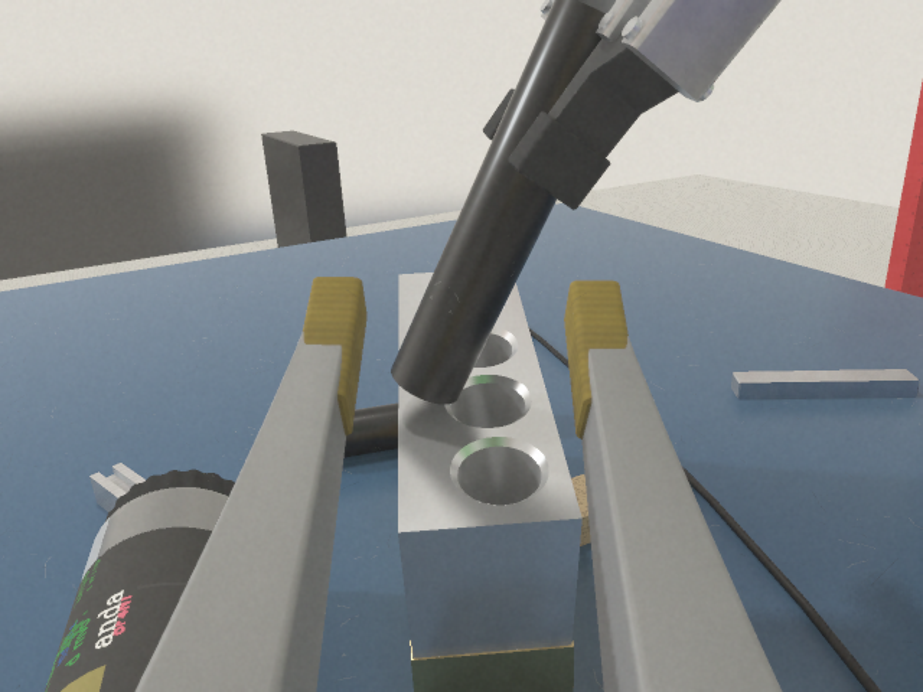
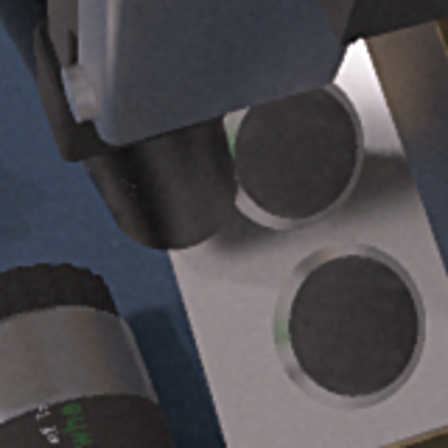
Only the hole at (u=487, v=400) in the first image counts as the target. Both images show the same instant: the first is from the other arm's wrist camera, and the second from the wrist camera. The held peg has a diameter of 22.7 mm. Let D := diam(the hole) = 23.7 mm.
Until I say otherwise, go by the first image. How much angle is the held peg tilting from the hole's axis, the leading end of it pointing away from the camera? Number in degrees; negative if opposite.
-8
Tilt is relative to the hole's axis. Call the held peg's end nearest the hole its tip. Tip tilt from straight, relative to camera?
8° toward the camera.
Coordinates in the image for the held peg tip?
(425, 382)
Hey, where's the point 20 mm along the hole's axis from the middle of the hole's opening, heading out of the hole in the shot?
(487, 347)
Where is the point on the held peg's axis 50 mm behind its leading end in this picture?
(492, 238)
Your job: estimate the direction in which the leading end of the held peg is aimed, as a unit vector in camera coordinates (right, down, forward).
[-0.40, 0.83, 0.38]
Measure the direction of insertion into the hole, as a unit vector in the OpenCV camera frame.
[0.03, 0.84, 0.55]
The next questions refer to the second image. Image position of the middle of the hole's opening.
(289, 149)
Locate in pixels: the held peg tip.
(171, 187)
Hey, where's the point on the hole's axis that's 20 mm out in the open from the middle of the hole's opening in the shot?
(233, 134)
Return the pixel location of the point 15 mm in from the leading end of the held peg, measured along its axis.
(159, 155)
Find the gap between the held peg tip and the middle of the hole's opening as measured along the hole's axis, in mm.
8.6 mm
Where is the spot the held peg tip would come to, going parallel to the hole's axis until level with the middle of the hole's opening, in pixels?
(196, 191)
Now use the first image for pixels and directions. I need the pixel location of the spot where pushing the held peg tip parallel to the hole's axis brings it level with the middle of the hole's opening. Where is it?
(426, 404)
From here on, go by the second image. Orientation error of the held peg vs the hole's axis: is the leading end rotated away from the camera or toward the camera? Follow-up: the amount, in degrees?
Away, 19 degrees
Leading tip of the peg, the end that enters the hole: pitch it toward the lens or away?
Toward the lens
